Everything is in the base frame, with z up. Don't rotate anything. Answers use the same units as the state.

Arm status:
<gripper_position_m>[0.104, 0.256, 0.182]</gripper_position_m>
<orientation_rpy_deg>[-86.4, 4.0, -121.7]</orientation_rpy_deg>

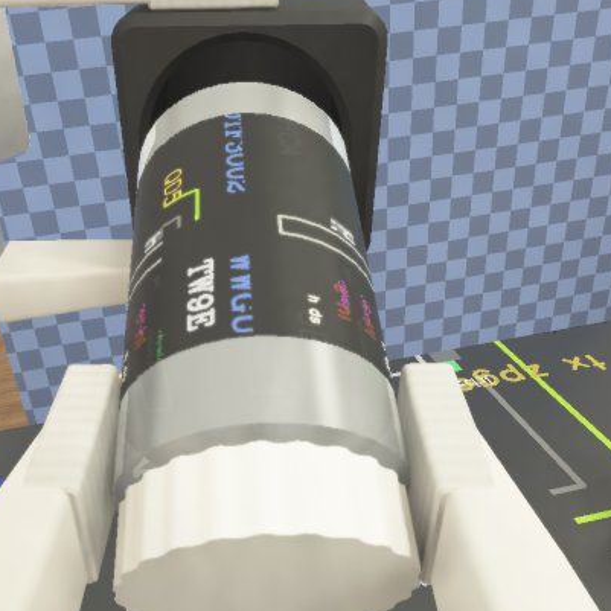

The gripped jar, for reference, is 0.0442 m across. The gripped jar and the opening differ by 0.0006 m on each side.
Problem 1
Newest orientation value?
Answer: [-86.4, 4.0, -121.7]
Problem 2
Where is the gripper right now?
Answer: [0.104, 0.256, 0.182]
